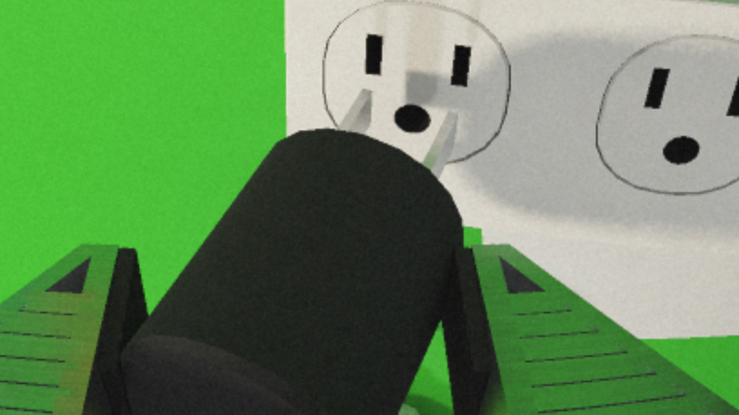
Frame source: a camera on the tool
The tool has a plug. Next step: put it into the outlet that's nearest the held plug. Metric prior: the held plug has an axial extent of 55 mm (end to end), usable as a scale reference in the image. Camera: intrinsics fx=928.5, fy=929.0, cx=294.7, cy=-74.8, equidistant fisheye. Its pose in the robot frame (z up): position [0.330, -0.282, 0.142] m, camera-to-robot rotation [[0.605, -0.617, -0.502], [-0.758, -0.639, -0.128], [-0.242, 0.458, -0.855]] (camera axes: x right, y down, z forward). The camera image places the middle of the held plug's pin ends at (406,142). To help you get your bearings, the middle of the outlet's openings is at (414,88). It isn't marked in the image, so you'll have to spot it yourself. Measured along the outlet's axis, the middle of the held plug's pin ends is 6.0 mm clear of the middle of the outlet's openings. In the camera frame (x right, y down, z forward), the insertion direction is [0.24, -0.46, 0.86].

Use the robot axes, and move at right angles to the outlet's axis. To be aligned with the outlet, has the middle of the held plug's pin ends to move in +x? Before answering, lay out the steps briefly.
Move right ≈ -0.6 mm, along [0.54, -0.84, 0.00]
Move away from the camera ≈ -5.4 mm, along [-0.84, -0.54, 0.00]
x: -0.6 × 0.54 + -5.4 × -0.84 = 4.2 mm
Answer: Yes

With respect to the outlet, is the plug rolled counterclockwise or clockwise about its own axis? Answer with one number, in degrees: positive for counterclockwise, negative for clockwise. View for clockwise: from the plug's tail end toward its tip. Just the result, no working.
-1

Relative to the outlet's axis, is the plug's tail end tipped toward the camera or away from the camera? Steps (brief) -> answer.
If it were straight, the plug would be seen about 42° from end-on
It's seen about 45° from end-on
Its tail end leans 45 - 42 = 3° away from the camera, so its tip points toward the camera
Answer: Away

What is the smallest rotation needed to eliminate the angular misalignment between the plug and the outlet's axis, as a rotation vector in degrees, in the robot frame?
[8, 8, 0]

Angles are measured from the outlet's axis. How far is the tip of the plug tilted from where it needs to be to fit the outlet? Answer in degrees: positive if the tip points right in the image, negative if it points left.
+11°

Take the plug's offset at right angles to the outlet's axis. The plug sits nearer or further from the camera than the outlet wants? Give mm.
Further, 5.4 mm.

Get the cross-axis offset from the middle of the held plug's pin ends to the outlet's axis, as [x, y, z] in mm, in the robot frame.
[4.2, 3.5, 0.0]

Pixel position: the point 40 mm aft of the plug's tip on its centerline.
(289,351)

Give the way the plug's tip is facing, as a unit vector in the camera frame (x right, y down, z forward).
[0.42, -0.44, 0.79]

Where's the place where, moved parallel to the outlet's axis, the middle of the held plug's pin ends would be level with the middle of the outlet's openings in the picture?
(412,117)
